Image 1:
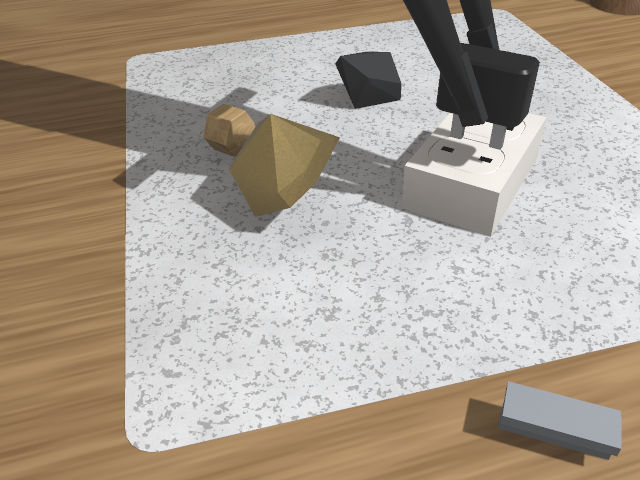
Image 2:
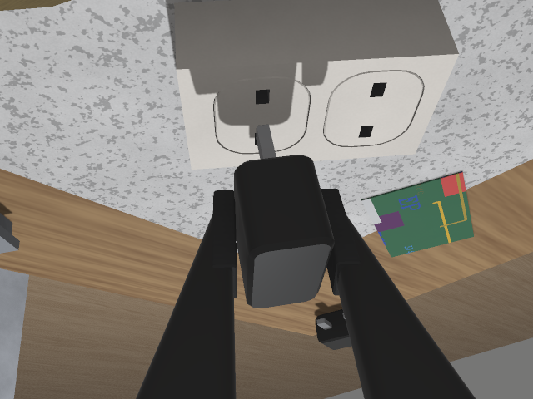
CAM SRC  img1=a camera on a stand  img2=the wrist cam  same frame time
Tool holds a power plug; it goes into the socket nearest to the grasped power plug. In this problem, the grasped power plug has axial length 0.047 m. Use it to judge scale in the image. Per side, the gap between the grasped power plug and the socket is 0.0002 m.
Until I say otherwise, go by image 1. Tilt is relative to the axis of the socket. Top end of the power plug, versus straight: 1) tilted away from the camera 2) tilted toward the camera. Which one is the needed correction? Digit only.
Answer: 2
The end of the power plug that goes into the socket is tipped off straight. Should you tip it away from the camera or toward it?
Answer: away
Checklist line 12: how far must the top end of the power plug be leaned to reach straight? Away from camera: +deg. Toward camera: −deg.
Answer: -4°
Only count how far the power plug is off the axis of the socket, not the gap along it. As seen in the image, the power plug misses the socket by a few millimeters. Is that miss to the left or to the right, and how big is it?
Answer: To the right, 4.1 mm
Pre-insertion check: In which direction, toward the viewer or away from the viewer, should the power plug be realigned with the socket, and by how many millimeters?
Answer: Away from the viewer, 2.4 mm
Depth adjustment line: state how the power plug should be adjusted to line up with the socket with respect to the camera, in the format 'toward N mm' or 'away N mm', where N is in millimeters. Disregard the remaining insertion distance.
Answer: away 2.4 mm
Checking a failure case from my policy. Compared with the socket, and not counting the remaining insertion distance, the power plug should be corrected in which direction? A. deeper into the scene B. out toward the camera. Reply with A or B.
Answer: A
